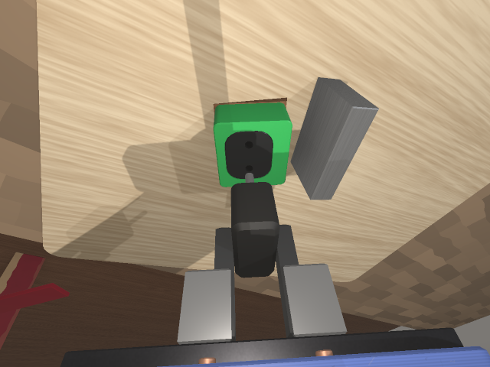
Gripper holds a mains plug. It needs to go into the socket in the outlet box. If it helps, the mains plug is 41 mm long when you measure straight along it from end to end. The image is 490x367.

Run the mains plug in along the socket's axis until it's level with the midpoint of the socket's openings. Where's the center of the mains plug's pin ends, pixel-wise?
(245, 152)

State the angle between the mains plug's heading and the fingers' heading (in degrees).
6

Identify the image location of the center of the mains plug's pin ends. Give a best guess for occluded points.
(249, 188)

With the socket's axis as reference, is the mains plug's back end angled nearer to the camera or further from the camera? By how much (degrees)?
0°

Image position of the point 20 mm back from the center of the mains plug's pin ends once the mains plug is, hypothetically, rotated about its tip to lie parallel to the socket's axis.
(251, 216)

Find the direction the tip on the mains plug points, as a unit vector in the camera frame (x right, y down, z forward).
[-0.05, -0.67, 0.74]

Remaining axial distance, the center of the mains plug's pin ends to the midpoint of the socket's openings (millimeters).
34.1 mm

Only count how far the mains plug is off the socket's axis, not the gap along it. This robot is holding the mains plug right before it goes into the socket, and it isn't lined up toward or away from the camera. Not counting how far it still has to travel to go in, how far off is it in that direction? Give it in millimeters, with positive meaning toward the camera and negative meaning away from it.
+3.8 mm

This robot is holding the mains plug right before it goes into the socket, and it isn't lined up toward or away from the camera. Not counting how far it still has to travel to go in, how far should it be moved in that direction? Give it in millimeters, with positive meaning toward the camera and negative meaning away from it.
-3.8 mm

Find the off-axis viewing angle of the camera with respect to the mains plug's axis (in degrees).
43

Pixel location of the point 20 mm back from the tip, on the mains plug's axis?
(251, 216)

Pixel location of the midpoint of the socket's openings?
(249, 157)

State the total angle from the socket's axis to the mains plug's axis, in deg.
0
